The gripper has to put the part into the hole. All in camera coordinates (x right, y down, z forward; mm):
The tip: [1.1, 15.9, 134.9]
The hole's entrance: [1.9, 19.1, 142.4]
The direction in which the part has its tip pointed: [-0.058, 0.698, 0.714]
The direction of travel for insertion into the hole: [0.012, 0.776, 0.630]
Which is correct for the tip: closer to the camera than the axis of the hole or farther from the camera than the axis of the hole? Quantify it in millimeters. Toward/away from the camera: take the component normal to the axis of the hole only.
3.8 mm closer

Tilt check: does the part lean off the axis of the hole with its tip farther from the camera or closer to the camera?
farther

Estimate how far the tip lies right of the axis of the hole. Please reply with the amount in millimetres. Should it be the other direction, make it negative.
-0.7

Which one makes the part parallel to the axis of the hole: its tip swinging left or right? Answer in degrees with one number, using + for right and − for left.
+4
